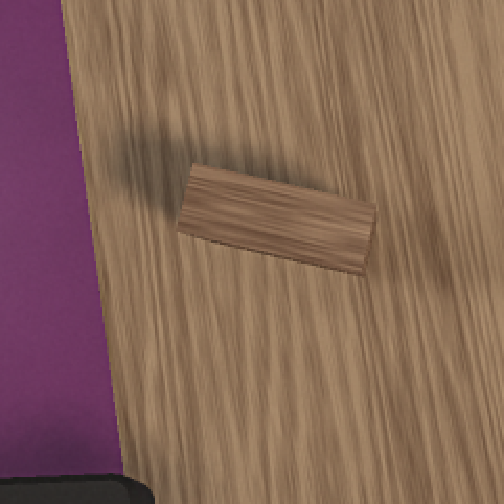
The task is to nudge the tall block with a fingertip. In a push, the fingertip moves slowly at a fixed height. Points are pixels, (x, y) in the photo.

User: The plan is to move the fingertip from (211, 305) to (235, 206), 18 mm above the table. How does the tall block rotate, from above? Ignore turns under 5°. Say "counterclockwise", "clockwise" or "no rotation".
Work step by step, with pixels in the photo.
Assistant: In the photo, it goes mostly up.
The center of mass is at (287, 225). Projected to the push's height, it's at (293, 230).
The push's line passes left of the center of mass.
Pushing up, left of the center of mass, turns it clockwise.
Answer: clockwise
